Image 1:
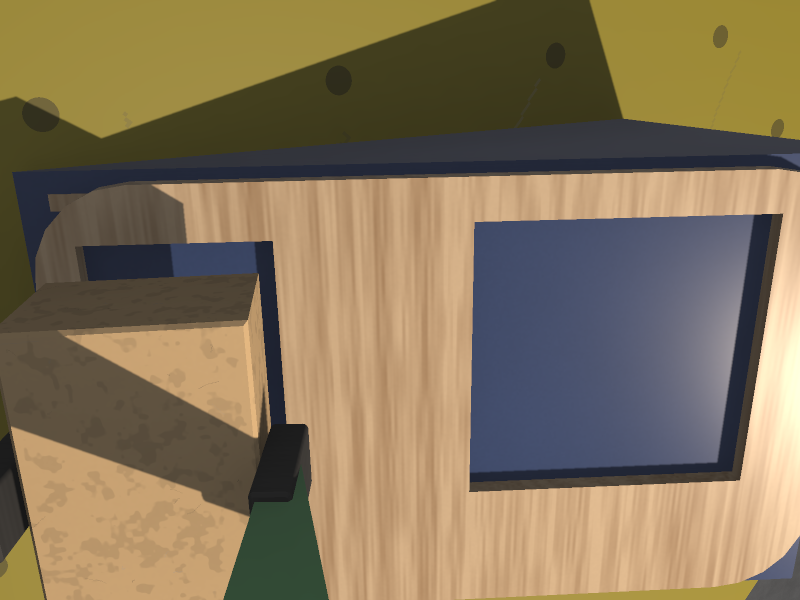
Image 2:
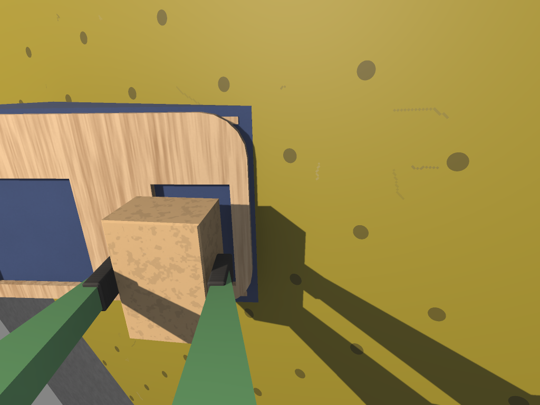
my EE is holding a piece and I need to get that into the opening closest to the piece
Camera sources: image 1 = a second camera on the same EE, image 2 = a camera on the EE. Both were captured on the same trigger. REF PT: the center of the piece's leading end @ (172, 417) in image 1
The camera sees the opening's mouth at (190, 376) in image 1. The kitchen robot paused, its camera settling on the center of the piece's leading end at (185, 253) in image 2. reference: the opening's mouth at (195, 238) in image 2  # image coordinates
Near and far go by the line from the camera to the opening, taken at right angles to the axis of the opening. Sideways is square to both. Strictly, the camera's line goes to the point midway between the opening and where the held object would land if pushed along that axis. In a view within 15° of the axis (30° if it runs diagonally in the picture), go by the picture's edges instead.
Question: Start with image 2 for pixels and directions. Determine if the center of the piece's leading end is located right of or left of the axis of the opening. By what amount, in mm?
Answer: left, 0.4 mm

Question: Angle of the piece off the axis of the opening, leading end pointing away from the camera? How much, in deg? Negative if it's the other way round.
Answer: -2.7

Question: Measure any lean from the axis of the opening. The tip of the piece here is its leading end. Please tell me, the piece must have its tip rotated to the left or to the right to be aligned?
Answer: To the left.

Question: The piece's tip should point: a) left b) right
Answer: a

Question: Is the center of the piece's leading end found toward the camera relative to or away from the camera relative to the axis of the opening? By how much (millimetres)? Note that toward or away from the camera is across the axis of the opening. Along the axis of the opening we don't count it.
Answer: toward, 0.6 mm

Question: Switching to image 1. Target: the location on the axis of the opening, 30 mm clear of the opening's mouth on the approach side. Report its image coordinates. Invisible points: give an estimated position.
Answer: (147, 462)

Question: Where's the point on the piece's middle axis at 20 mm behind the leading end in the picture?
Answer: (148, 481)

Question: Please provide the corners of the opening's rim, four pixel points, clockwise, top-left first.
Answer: (74, 246), (272, 240), (291, 489), (117, 496)

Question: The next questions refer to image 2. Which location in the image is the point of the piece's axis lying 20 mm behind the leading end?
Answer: (164, 282)

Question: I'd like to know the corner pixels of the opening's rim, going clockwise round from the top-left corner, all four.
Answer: (150, 184), (229, 184), (236, 285), (166, 284)

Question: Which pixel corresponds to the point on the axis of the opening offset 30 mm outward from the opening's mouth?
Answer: (172, 276)

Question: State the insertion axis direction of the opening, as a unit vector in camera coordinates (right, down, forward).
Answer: [0.06, -0.36, 0.93]

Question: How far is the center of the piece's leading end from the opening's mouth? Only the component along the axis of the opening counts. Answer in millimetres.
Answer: 14.6 mm

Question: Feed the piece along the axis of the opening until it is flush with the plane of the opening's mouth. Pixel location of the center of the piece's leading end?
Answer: (195, 236)

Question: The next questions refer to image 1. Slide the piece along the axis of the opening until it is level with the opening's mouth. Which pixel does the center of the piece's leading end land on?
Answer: (190, 379)
